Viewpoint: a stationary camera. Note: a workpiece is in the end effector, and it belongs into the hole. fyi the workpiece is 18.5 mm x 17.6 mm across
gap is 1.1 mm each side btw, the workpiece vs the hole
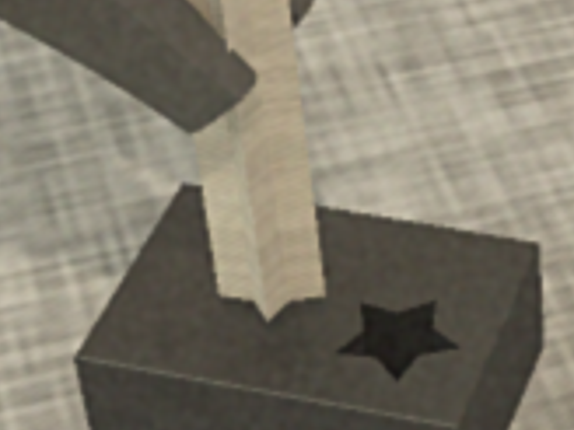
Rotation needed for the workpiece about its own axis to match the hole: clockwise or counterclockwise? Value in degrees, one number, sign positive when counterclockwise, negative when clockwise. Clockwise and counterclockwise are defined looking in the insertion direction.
4
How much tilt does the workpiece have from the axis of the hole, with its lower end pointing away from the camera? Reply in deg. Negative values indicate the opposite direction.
0
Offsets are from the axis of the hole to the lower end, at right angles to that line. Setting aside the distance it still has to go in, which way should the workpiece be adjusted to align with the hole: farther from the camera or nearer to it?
Nearer
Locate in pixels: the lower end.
[274, 283]
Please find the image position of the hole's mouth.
[397, 336]
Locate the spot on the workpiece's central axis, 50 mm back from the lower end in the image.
[241, 53]
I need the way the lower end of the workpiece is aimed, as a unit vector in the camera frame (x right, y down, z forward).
[0.01, 0.73, 0.69]
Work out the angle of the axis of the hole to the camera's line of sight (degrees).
48 deg
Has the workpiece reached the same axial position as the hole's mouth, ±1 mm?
No
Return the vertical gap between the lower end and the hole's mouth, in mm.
8 mm
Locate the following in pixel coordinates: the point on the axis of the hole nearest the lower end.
[394, 304]
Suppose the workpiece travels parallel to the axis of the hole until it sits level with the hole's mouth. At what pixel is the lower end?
[279, 316]
